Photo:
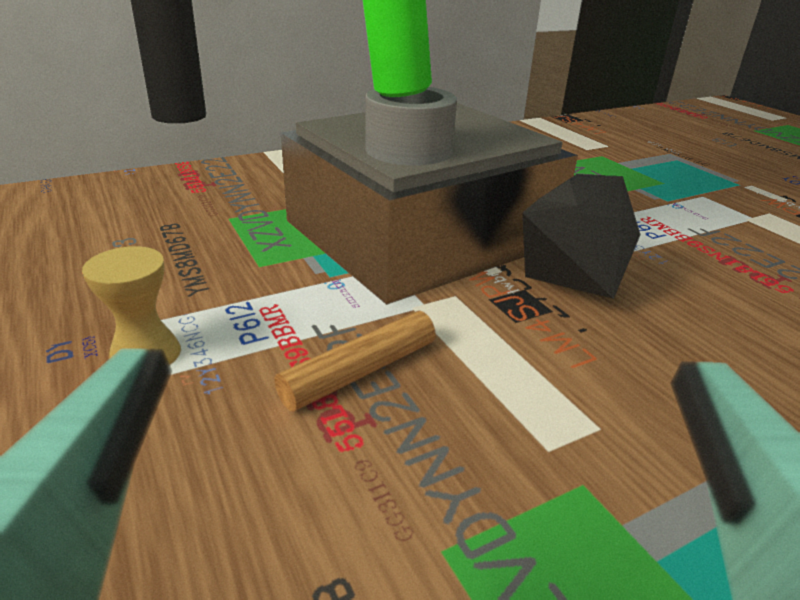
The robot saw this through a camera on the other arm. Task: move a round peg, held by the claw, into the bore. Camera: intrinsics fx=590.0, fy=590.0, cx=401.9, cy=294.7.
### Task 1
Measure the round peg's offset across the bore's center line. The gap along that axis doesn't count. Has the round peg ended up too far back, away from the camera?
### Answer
No

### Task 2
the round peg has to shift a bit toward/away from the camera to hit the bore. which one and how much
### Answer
away, 5.6 mm

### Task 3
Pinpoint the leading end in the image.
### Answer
(403, 89)

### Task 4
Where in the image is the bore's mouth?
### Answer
(411, 95)

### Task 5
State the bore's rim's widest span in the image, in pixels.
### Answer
64 px

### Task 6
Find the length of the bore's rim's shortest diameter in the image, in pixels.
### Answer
16 px

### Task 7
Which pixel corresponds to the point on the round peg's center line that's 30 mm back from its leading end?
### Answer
(395, 11)

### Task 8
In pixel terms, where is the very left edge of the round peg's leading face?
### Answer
(379, 92)

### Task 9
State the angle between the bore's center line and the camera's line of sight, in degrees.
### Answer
76°

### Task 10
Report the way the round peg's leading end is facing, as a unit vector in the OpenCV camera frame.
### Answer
[0.10, 0.82, 0.56]

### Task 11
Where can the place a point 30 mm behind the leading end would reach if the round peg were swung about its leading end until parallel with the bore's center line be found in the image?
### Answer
(406, 10)

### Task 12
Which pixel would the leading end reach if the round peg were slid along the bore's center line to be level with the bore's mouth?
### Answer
(403, 98)
